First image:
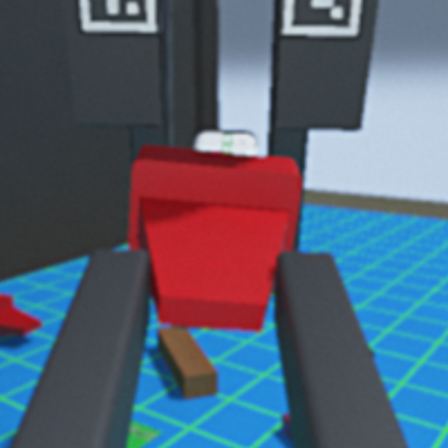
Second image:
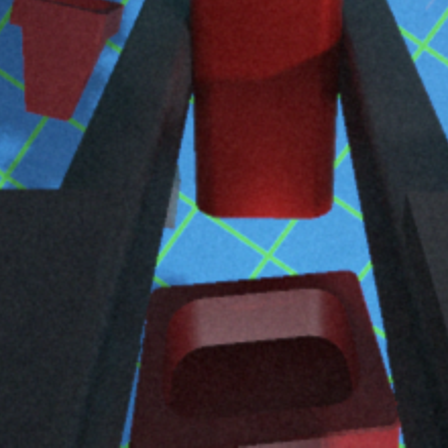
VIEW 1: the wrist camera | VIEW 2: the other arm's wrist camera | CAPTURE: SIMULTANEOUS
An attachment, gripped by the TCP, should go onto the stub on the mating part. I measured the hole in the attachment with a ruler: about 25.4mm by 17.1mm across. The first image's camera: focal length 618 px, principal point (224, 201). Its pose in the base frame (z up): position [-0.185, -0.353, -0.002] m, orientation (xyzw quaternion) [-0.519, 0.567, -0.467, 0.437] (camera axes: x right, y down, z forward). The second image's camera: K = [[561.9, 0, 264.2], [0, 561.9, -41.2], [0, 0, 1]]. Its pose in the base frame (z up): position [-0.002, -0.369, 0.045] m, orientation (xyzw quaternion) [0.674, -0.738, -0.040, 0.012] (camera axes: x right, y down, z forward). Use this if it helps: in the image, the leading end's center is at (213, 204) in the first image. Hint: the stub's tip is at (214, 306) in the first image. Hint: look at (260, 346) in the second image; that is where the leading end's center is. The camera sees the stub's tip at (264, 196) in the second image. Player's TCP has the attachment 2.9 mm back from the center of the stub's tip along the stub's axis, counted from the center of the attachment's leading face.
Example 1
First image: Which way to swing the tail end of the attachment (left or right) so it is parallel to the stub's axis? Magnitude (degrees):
2° left
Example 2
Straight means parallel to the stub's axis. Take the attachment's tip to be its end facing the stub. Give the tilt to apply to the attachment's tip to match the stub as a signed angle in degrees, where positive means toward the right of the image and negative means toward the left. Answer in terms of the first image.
+2°
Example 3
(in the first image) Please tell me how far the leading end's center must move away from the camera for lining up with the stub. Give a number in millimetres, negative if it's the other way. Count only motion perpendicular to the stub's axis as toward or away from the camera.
26.1
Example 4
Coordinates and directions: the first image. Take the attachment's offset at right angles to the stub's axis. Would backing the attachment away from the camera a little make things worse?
No
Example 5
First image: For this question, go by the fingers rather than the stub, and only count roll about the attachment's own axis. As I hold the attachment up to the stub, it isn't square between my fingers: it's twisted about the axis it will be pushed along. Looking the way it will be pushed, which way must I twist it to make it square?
Counterclockwise
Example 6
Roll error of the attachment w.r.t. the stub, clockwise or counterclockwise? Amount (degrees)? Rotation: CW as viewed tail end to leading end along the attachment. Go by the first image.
5° clockwise
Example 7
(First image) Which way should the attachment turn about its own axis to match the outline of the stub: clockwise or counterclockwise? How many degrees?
5° counterclockwise
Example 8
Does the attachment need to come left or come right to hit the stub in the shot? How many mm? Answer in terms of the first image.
Right, 2.2 mm
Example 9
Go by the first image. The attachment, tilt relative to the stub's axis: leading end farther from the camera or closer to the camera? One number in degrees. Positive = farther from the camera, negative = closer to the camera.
0
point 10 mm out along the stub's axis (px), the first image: (212, 331)
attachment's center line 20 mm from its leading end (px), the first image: (212, 246)
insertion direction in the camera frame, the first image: [0.02, -0.37, 0.93]
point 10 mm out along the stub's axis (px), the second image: (264, 243)
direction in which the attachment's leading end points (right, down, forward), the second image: [-0.03, -0.96, -0.26]
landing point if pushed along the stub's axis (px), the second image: (260, 330)
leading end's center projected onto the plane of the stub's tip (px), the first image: (213, 199)
